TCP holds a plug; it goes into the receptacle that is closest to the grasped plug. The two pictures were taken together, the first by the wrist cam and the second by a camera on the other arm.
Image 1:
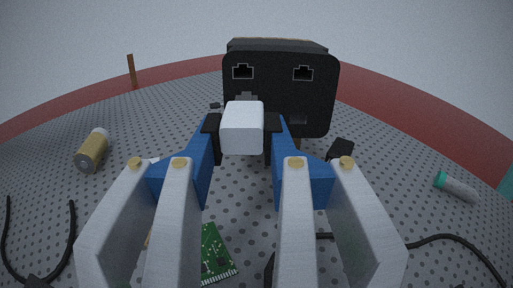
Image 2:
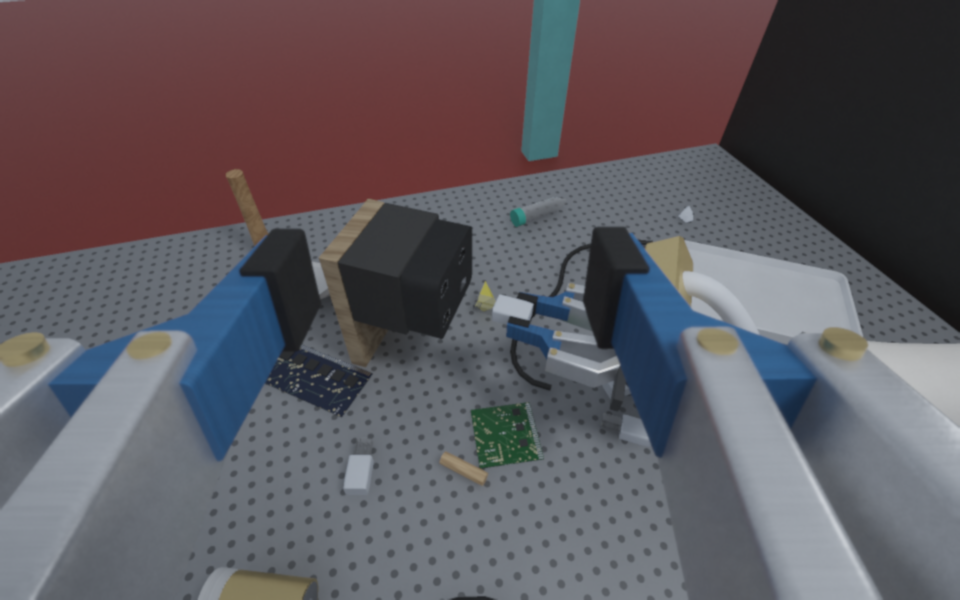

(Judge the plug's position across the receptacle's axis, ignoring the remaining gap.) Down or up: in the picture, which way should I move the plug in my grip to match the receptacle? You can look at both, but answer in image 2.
up
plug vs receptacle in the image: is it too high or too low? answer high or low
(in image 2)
low
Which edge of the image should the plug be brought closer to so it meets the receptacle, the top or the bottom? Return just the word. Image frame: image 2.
top
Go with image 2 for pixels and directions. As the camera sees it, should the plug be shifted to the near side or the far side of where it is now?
the near side
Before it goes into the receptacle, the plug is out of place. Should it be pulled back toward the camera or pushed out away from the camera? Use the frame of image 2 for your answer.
Pulled back
